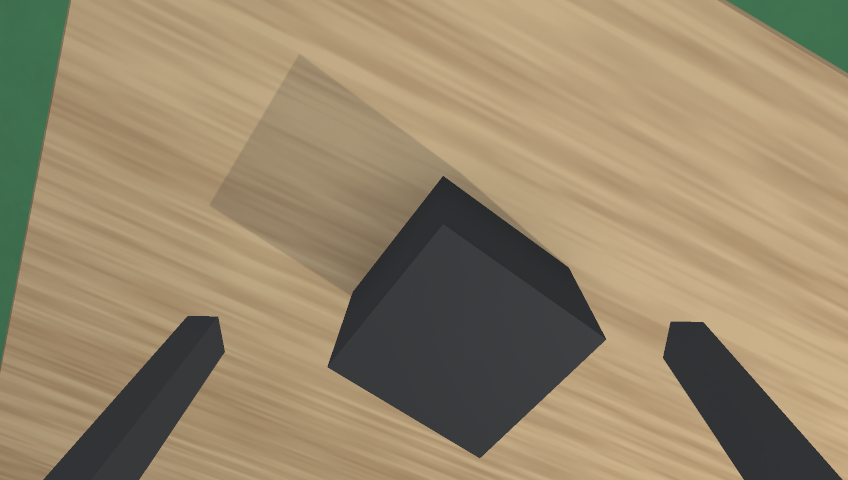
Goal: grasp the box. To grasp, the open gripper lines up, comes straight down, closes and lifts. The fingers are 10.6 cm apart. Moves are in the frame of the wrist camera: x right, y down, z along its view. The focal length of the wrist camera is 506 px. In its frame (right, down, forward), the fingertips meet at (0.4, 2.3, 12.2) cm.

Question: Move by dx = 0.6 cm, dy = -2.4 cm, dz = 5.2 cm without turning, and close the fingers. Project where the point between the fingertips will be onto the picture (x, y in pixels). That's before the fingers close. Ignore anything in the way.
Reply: (453, 237)

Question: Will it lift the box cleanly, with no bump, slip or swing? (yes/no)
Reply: no
